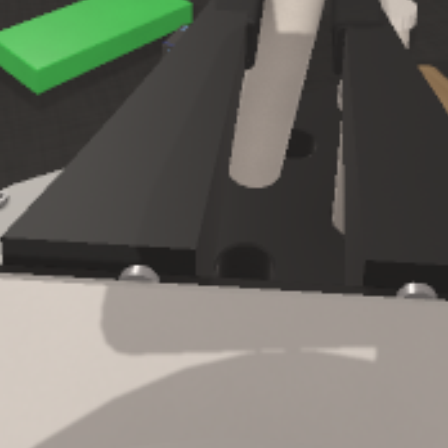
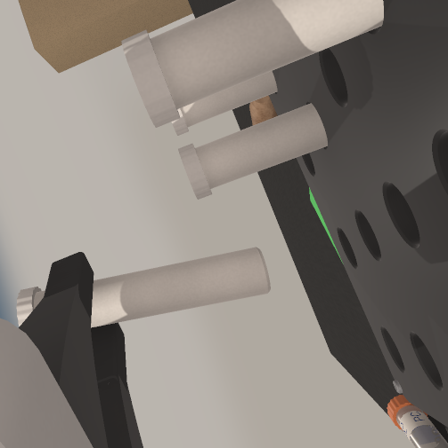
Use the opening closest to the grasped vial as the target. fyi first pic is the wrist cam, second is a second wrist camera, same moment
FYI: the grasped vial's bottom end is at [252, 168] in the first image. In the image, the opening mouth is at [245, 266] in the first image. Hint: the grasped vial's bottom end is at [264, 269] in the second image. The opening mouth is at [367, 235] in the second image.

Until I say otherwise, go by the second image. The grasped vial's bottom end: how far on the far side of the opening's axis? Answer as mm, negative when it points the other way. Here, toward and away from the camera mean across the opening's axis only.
-1.1

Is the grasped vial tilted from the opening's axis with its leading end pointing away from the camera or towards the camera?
away

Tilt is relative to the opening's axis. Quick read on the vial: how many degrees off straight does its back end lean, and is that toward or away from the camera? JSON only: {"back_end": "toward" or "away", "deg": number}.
{"back_end": "toward", "deg": 5.5}

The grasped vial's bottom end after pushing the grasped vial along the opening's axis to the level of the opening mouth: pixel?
[368, 235]

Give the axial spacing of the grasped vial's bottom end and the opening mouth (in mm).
35.7

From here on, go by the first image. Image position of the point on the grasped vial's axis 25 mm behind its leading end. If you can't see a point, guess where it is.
[269, 95]

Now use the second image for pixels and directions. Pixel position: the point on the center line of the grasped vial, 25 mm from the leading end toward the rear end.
[193, 283]

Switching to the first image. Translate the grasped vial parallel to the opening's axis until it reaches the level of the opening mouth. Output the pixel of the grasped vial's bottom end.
[245, 269]

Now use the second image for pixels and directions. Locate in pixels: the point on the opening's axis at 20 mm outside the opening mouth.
[308, 254]
